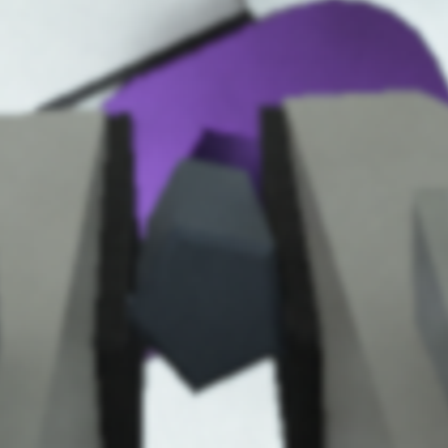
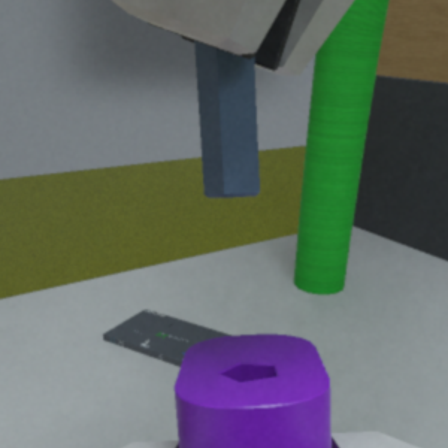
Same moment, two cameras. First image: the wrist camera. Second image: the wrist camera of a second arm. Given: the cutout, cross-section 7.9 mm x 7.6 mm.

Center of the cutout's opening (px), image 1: [227, 177]
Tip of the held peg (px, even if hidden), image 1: [203, 210]
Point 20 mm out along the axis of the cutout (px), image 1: [234, 205]
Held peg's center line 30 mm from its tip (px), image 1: [209, 283]
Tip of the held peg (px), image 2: [234, 196]
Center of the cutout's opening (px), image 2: [250, 371]
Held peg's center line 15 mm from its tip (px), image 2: [228, 64]
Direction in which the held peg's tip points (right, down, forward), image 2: [0.05, 0.97, 0.22]
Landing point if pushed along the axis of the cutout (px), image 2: [244, 376]
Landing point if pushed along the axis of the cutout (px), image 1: [201, 177]
